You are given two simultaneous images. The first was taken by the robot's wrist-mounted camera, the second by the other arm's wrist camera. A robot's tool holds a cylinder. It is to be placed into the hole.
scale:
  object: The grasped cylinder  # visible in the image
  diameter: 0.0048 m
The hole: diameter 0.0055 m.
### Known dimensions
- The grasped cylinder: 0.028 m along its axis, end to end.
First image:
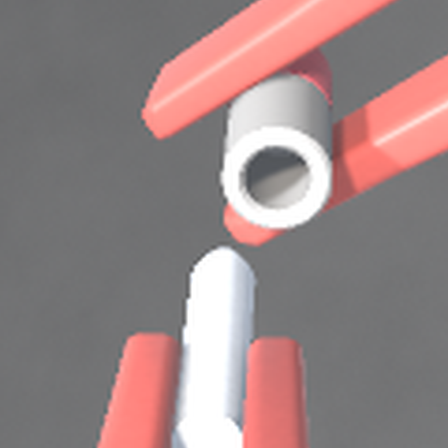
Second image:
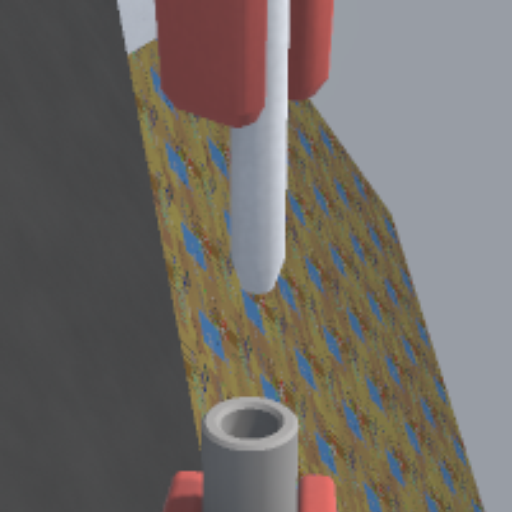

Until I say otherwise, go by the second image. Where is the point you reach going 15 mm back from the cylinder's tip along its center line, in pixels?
(258, 128)
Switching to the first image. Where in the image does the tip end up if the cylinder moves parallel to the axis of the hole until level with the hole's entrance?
(230, 205)
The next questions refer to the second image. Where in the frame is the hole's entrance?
(249, 420)
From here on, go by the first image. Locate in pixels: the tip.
(224, 265)
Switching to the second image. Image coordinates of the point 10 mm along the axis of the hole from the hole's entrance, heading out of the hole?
(250, 325)
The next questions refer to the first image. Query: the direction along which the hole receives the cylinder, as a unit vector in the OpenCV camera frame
[0.03, -0.47, 0.88]
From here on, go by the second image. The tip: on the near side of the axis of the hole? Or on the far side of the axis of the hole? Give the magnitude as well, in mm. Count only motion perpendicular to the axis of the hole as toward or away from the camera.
far side, 4 mm
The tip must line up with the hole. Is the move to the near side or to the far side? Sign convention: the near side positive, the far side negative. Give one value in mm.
4
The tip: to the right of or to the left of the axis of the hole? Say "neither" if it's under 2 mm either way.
neither
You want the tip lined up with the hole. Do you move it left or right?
left
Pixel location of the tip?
(257, 286)
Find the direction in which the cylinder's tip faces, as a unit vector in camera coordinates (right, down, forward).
[-0.03, 0.82, 0.57]
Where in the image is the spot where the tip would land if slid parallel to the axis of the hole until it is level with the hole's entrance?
(256, 395)
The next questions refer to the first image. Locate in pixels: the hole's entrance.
(277, 181)
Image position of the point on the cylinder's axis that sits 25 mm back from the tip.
(209, 421)
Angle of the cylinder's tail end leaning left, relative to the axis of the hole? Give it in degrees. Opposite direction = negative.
0
